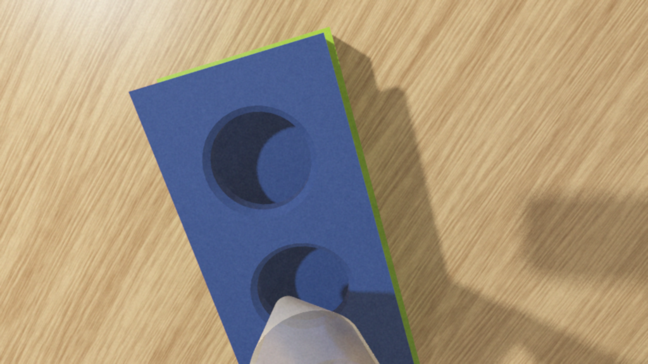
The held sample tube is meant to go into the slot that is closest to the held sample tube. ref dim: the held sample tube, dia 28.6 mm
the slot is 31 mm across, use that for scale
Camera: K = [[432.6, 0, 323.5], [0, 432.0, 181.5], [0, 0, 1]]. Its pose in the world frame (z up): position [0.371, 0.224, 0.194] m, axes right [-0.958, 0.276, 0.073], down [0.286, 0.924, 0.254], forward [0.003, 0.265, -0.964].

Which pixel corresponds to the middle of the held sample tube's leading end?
(286, 307)

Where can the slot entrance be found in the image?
(303, 291)

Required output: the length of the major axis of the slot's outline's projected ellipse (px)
94 px

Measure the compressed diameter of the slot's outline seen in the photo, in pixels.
83 px

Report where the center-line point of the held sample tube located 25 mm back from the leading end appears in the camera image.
(308, 361)

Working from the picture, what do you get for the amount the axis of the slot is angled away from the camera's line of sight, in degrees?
30°

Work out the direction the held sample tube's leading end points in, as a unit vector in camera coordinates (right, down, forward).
[-0.29, -0.26, 0.92]

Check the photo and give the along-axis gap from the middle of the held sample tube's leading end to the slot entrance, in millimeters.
15 mm

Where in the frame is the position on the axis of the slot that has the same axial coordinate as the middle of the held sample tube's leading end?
(301, 317)

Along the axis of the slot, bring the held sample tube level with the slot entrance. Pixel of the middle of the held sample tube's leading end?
(290, 282)

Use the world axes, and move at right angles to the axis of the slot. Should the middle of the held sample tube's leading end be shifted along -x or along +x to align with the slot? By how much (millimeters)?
-x, 3 mm

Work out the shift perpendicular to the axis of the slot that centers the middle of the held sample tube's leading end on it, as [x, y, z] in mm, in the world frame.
[-3.1, 4.4, 0.2]

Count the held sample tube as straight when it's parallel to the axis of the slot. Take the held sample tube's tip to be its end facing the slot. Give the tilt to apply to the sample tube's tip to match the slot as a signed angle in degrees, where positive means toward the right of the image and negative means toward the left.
+17°

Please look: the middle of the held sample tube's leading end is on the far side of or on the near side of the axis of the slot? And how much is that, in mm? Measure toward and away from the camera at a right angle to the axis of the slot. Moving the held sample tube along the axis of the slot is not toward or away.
near side, 3 mm

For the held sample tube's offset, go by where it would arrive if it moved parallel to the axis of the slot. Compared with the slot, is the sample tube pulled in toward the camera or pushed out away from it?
Pulled in

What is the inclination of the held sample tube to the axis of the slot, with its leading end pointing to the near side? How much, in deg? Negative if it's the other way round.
-2

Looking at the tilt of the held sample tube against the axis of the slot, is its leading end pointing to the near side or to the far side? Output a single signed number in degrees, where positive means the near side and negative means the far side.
-2

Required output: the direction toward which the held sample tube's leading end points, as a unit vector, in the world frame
[0.20, -0.08, -0.98]
